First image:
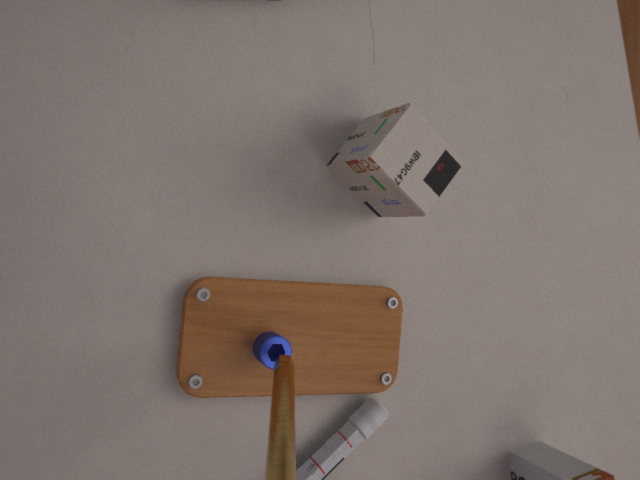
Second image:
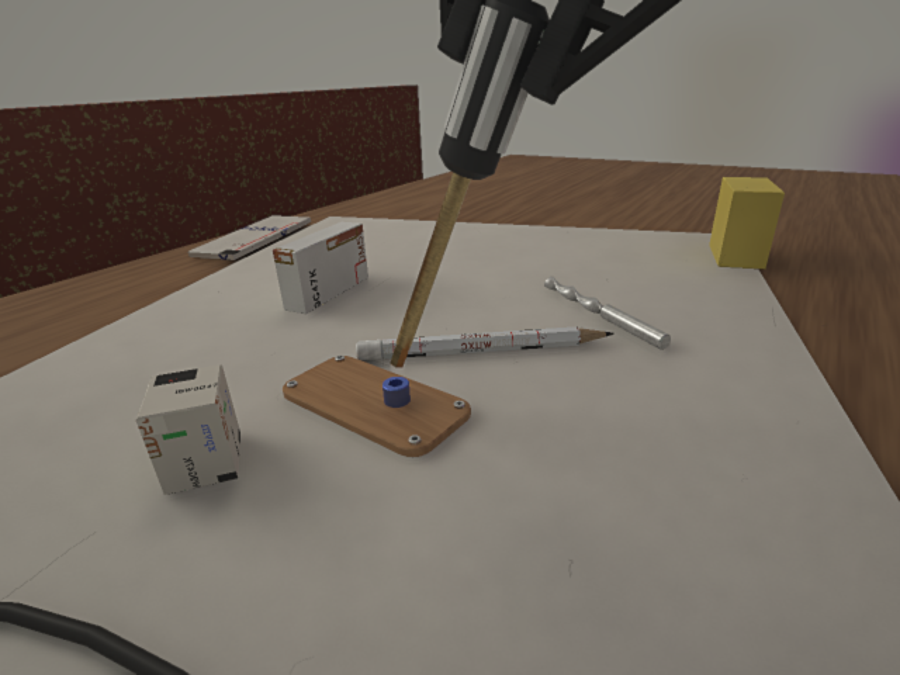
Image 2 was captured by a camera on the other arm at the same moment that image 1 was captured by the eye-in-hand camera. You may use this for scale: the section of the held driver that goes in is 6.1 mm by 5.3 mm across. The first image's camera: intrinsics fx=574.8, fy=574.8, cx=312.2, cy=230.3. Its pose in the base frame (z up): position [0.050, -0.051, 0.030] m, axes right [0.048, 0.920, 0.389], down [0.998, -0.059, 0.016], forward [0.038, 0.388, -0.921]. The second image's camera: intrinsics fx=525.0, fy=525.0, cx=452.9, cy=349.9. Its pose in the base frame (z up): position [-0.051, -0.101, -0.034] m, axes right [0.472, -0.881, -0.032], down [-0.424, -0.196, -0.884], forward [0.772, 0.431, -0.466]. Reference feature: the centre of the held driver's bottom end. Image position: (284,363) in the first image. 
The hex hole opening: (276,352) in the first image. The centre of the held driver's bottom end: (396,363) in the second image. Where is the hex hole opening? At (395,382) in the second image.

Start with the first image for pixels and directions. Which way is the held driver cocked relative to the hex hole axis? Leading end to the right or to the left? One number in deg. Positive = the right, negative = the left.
21
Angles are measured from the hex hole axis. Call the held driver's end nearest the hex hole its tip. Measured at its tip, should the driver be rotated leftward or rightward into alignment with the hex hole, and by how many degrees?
Leftward, 21°
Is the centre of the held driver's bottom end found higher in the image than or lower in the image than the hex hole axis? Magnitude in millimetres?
Lower, 1.4 mm
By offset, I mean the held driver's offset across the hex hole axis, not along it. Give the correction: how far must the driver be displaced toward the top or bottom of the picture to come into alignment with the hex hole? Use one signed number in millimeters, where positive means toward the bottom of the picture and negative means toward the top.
-1.4 mm
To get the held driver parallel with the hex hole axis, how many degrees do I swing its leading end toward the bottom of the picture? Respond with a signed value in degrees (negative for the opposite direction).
6
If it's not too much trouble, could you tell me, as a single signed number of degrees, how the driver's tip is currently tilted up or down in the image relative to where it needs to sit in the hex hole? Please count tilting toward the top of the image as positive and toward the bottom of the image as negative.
+6°
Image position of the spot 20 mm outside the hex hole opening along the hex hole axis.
(299,367)
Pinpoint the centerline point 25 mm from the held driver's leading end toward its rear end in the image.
(283,396)
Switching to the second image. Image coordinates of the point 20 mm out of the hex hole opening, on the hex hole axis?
(391,338)
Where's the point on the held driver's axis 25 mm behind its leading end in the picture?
(414,311)
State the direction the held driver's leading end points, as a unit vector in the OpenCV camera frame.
[-0.33, 0.79, 0.52]
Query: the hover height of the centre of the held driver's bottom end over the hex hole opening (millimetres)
8.0 mm
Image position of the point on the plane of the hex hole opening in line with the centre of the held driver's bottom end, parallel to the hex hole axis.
(398,381)
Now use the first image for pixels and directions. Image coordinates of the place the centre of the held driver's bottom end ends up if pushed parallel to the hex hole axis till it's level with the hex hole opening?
(275,357)
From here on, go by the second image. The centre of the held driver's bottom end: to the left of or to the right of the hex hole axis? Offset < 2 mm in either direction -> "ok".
ok
